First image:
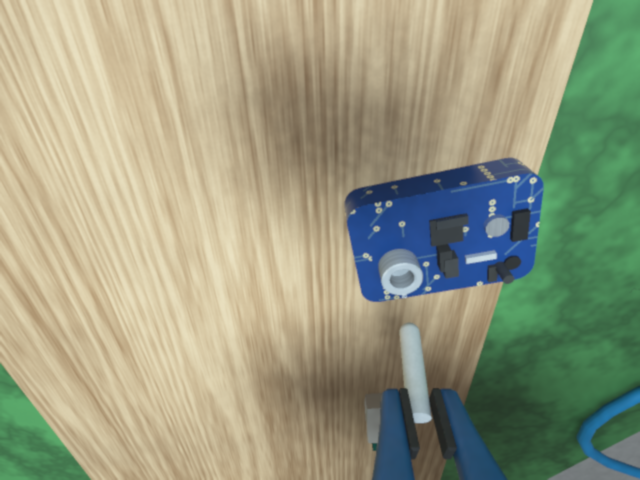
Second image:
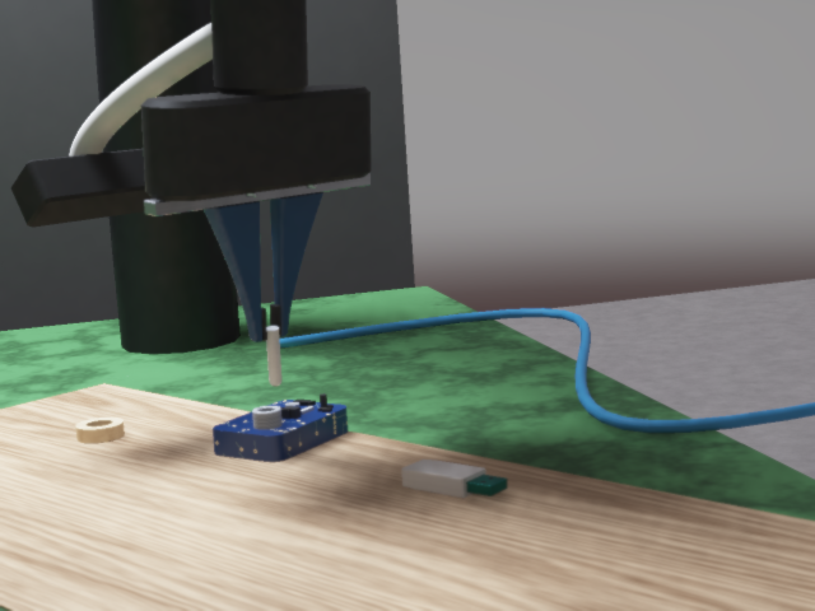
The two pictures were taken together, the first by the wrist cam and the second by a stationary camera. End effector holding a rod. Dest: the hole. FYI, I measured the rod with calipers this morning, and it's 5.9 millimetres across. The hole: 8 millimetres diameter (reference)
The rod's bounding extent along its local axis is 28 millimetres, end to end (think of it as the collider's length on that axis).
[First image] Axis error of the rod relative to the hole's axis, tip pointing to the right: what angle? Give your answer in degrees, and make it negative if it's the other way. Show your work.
Tip at [408, 324]
20 mm back along its center line: [415, 387]
If it were straight, that would be at [424, 381]
The difference has a component of 10.3 px to the left
At about 3.85 px/mm, that's 10.3 / 3.85 = 2.7 mm
Its rear end leans asin(2.7 / 20) = 8° that way, so its tip points to the right
Final answer: +8
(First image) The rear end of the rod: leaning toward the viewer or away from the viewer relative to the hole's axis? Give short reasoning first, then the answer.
If it were straight, the rod would be seen about 48° from end-on
It's seen about 55° from end-on
Its rear end leans 55 - 48 = 7° away from the viewer, so its tip points toward the viewer
Final answer: Away
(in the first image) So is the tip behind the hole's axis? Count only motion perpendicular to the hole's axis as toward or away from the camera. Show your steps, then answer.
The first image: tip at [408, 324], hole at [402, 280]
The second image: tip at [275, 385], hole at [266, 409]
Let g be the gap along the axis, d the offset away from the first image's camera, and s the offset to the right in the first image
s ≈ -2.0 mm
In the first image it looks 13.4 mm out along the axis: 0.67 g + 0.75 d + 0.01 s = 13.4
In the second image it looks 10.2 mm out along the axis: 0.97 g - 0.13 d + 0.2 s = 10.2
Solving: g = 11.9 mm, d = 7.3 mm
Final answer: Yes
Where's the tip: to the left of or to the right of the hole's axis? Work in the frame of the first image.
Left
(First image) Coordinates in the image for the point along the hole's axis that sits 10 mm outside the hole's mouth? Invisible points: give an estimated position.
[409, 301]
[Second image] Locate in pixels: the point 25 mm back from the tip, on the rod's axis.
[272, 334]
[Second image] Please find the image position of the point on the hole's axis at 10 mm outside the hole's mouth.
[264, 388]
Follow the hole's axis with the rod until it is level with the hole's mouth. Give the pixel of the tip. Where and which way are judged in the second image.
[278, 411]
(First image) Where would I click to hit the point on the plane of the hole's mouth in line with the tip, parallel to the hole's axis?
[401, 297]
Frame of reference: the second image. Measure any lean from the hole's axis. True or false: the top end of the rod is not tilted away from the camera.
True
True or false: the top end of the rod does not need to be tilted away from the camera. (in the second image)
False
